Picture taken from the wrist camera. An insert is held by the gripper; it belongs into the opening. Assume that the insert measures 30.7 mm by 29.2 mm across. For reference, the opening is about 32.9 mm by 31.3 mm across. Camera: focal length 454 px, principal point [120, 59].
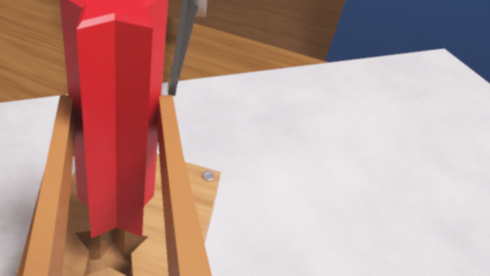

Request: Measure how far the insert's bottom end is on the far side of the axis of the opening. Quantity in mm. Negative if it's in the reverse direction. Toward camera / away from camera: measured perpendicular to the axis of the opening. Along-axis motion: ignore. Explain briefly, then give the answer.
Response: Tip at [116, 209], opening at [110, 246]
Gap along the axis ≈ 27.3 mm
Pushed straight in, it lands at [116, 247]
Its miss has a component of 1.4 px toward the camera
Scale that way ≈ 2.16 px/mm
Offset = 1.4 / 2.16 = 0.6 mm
=> -0.6
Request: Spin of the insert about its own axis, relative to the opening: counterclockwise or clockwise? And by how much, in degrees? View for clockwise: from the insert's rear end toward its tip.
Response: counterclockwise, 5°
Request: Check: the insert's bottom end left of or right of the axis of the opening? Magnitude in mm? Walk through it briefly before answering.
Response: Tip at [116, 209], opening at [110, 246]
Gap along the axis ≈ 27.3 mm
Pushed straight in, it lands at [116, 247]
Its miss has a component of 5.8 px right
Scale that way ≈ 2.32 px/mm
Offset = 5.8 / 2.32 = 2.5 mm
=> right, 2.5 mm
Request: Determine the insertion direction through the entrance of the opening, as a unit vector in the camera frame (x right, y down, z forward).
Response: [0.00, 0.80, 0.60]
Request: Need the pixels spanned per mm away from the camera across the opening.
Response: 2.2
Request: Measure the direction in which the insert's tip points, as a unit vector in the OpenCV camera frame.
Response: [0.00, 0.80, 0.60]
